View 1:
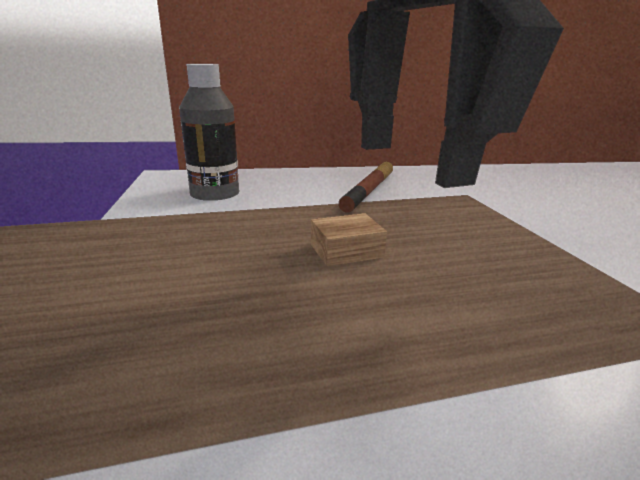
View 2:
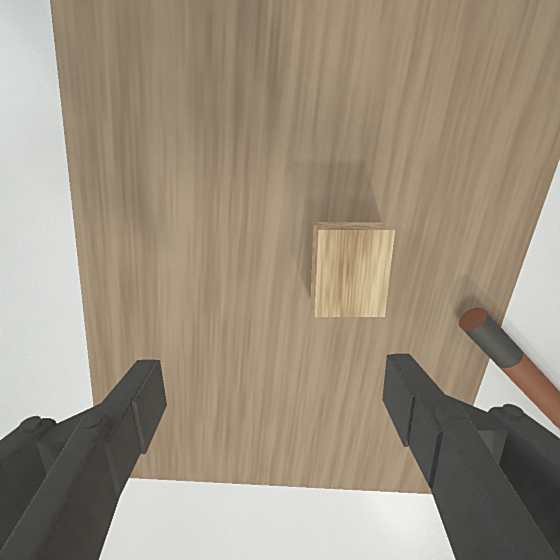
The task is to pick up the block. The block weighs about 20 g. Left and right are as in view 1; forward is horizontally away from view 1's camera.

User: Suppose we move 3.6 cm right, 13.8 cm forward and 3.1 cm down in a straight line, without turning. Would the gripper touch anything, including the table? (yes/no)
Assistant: no
